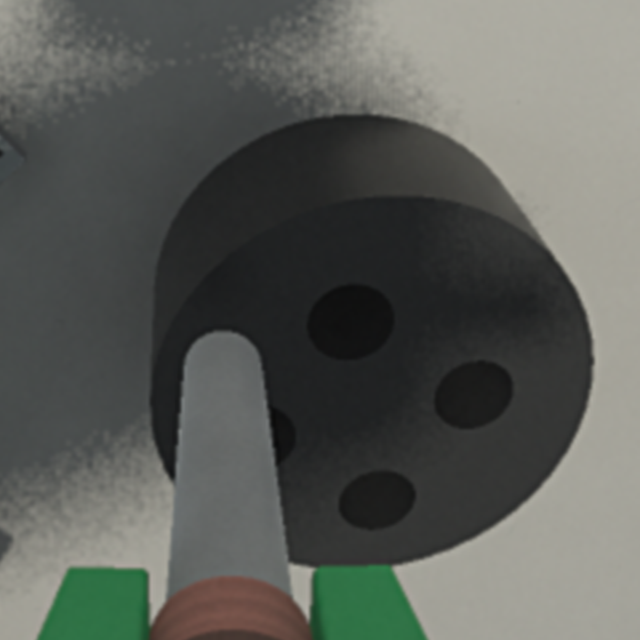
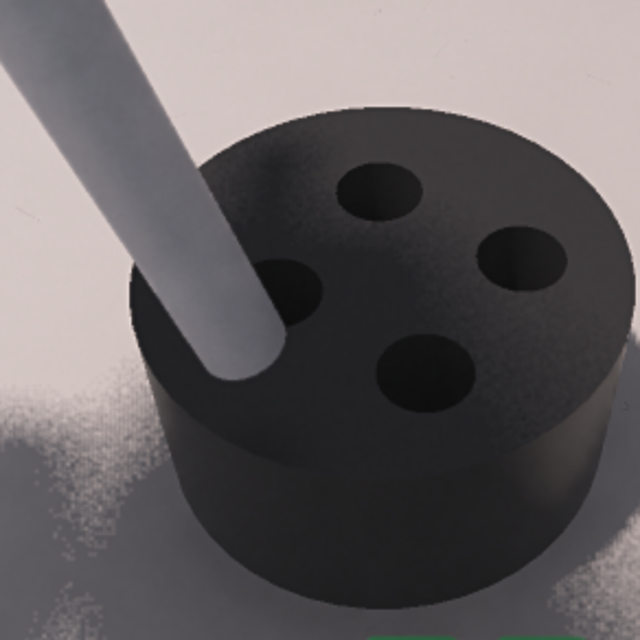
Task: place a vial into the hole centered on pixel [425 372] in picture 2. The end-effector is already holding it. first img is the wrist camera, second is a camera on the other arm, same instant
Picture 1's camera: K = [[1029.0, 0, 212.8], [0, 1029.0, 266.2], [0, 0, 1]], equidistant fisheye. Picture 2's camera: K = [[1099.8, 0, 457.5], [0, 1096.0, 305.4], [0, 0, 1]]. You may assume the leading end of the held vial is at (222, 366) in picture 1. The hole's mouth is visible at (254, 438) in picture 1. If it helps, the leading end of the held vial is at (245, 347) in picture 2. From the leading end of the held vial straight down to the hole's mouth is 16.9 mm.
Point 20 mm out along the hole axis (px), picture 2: (426, 300)
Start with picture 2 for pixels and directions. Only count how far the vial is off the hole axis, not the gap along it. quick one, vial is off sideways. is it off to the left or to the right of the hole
to the left
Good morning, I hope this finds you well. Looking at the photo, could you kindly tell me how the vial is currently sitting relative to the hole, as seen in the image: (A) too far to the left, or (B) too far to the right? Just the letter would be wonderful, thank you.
A
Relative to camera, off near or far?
Near
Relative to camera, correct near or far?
Far
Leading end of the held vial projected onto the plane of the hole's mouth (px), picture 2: (256, 406)
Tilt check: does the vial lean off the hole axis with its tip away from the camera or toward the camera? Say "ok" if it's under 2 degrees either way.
ok
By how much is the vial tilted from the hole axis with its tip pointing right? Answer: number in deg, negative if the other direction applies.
+14
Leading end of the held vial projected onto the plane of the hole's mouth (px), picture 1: (219, 321)
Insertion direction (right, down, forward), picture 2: [-0.03, 0.66, 0.75]
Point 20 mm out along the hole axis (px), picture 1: (261, 496)
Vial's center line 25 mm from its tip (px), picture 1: (224, 414)
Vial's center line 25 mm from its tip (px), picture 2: (185, 248)
